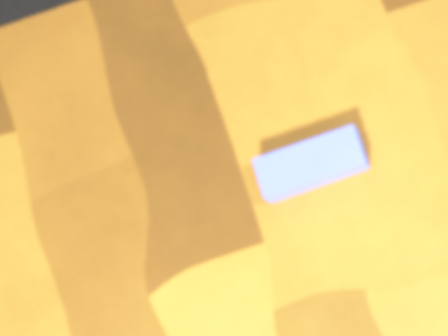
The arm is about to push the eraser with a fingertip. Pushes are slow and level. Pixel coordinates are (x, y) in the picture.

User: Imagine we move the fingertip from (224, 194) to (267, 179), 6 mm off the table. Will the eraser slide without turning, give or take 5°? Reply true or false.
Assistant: true
